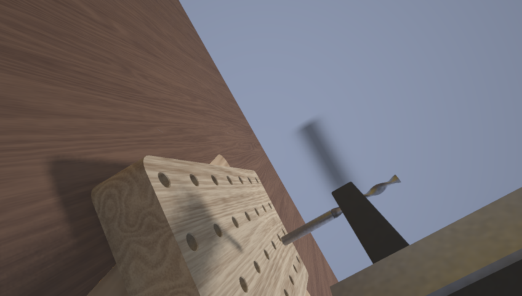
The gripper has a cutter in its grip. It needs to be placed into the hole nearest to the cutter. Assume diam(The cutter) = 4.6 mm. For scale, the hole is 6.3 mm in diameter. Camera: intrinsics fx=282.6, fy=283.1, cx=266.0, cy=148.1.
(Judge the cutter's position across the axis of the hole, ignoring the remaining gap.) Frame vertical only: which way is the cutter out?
Toward the top
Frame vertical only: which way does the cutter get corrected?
Toward the bottom
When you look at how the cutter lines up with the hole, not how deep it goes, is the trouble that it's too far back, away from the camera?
No
